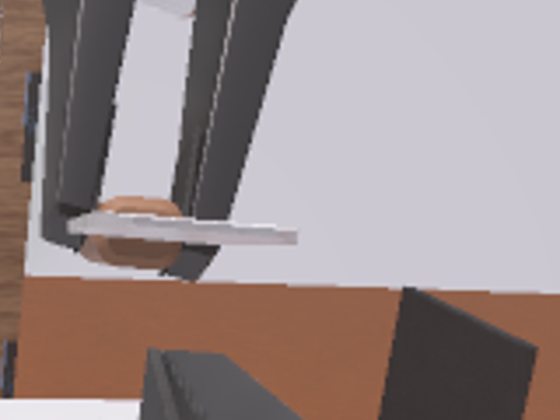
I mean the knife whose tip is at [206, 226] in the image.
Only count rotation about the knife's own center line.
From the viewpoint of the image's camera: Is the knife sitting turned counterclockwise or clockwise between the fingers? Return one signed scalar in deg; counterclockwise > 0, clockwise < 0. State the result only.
10

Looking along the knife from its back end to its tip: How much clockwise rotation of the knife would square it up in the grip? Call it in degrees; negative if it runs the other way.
-10

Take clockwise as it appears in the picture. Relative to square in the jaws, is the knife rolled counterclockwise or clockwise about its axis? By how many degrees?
10° counterclockwise

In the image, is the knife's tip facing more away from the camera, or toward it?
toward

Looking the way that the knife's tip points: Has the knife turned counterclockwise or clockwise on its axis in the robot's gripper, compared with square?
clockwise
